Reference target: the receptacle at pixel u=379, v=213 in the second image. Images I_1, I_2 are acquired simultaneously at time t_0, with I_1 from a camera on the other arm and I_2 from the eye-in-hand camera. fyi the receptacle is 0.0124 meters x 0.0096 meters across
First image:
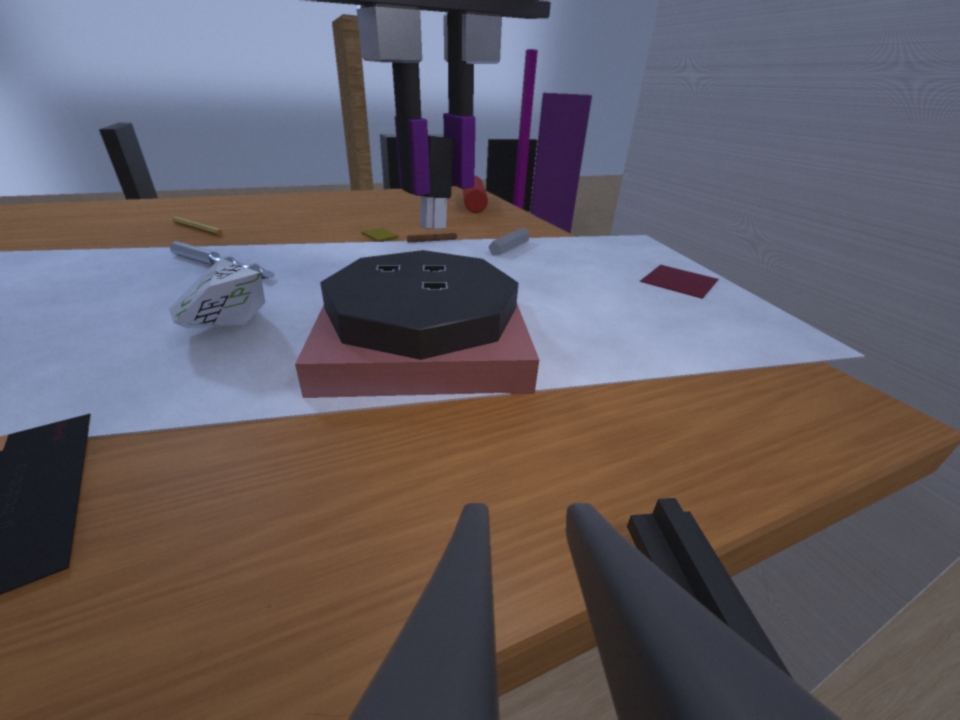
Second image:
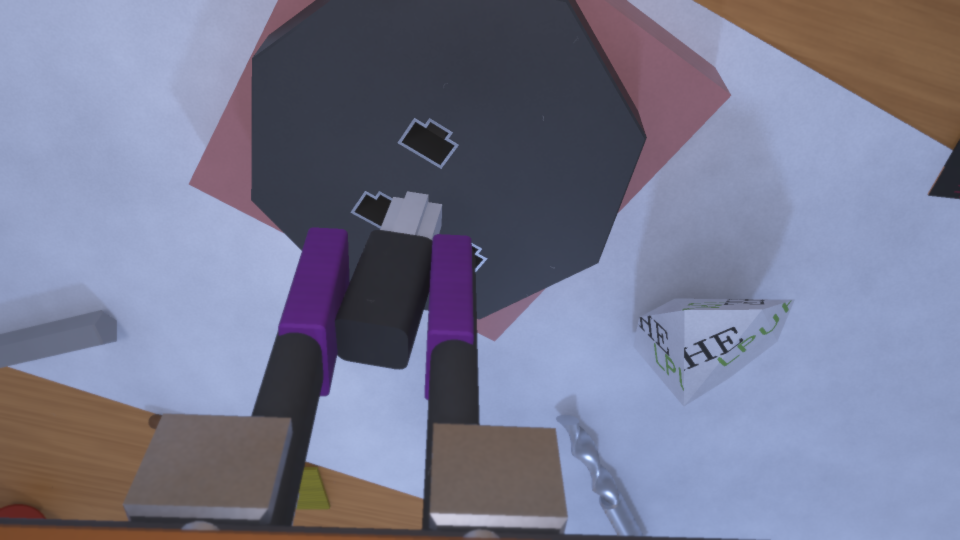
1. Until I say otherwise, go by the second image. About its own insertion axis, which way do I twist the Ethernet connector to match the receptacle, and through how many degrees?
Clockwise, through 30 degrees.

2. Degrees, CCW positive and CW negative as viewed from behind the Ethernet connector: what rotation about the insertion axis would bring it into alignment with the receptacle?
-30°

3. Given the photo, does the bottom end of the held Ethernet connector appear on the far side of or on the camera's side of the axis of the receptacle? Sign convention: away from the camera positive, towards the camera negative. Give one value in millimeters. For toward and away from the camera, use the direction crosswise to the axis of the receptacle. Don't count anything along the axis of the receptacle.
-25

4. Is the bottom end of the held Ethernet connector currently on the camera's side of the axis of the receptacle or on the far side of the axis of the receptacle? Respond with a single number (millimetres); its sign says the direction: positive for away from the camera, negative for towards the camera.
-25

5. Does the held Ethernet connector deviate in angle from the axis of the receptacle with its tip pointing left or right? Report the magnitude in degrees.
Right, 6 degrees

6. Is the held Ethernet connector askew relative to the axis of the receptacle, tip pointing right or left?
Right

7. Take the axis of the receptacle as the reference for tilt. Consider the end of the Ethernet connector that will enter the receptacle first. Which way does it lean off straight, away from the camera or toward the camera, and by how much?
Toward the camera, 7°

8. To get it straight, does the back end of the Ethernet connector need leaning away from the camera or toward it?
Toward the camera
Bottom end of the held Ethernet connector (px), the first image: (433, 227)
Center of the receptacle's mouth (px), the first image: (434, 267)
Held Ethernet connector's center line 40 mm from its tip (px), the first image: (436, 141)
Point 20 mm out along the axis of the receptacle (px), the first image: (433, 235)
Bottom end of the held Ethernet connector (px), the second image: (417, 210)
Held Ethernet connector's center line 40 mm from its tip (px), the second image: (373, 337)
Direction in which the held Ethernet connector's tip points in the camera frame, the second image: [0.16, -0.69, 0.71]
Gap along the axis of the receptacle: 32 mm
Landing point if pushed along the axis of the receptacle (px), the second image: (429, 145)
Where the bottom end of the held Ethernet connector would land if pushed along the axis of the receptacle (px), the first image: (433, 285)

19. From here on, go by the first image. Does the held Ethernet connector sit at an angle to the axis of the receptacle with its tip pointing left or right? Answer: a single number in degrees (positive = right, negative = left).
-3
